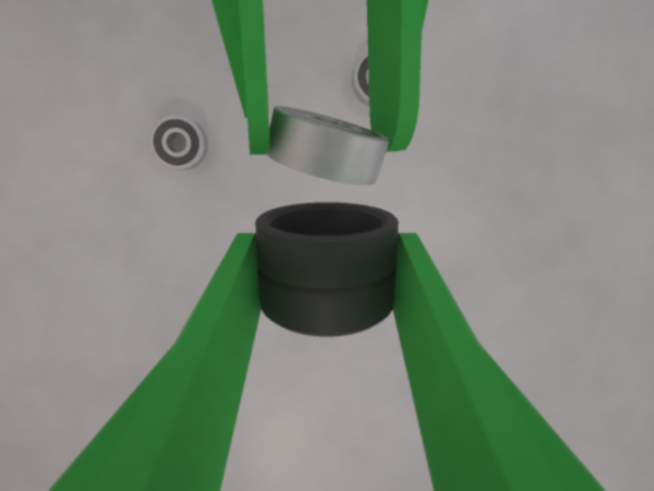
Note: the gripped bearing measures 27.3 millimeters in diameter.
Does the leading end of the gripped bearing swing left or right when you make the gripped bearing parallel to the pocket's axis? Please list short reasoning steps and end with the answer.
Leading end at (321, 165)
10 mm back along its center line: (332, 122)
If it were straight, that would be at (321, 121)
The difference has a component of 11.4 px right
At about 4.38 px/mm, that's 11.4 / 4.38 = 2.6 mm
Its back end leans asin(2.6 / 10) = 15° that way, so its leading end points left
=> Right

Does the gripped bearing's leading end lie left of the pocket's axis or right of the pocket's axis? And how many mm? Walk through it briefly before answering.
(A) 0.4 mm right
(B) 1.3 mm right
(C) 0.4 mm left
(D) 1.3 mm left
Leading end at (321, 165), pocket at (326, 217)
Gap along the axis ≈ 12.8 mm
Pushed straight in, it lands at (321, 217)
Its miss has a component of 5.3 px left
Scale that way ≈ 4.05 px/mm
Offset = 5.3 / 4.05 = 1.3 mm
=> D

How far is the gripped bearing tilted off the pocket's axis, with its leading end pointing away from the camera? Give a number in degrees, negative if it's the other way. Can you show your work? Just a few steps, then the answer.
If it were straight, the gripped bearing would be seen about 82° from end-on
It's seen about 79° from end-on
Its back end leans 82 - 79 = 3° toward the camera, so its leading end points away from the camera
=> 3
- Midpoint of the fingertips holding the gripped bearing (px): (327, 152)
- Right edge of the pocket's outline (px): (382, 217)
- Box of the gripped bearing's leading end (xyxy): [264, 147, 376, 185]
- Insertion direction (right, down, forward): [0.00, 0.95, 0.33]
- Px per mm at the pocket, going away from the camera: 1.1
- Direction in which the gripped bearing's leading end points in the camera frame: [-0.26, 0.89, 0.36]
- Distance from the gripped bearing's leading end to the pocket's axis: 1.3 mm
